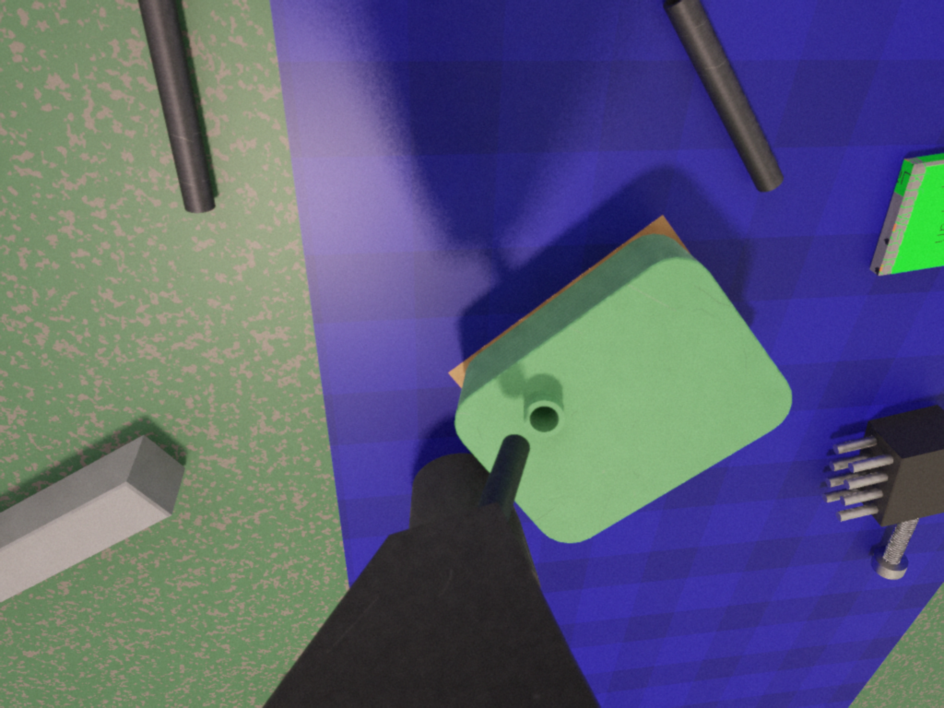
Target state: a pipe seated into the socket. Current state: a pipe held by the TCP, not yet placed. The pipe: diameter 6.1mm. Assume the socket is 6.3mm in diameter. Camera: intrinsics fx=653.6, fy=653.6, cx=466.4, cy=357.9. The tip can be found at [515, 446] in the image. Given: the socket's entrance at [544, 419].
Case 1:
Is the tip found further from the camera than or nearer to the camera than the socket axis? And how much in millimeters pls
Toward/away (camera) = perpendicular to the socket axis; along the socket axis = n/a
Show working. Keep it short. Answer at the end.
Tip at [515, 446], socket at [544, 419]
Gap along the axis ≈ 6.6 mm
Pushed straight in, it lands at [516, 431]
Its miss has a component of 12.7 px further from the camera
Scale that way ≈ 4.13 px/mm
Offset = 12.7 / 4.13 = 3.1 mm
Final answer: 3.1 mm further

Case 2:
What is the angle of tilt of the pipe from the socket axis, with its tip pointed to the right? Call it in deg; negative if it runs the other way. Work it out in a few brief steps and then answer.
Tip at [515, 446]
10 mm back along its center line: [506, 473]
If it were straight, that would be at [515, 471]
The difference has a component of 8.7 px to the left
At about 5.14 px/mm, that's 8.7 / 5.14 = 1.7 mm
Its back end leans asin(1.7 / 10) = 10° that way, so its tip points to the right
Final answer: 10
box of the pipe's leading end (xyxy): [501, 434, 530, 458]
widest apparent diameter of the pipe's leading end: 29 px
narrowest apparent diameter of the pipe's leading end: 24 px
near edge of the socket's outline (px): [544, 405]
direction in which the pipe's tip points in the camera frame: [0.25, -0.41, 0.88]
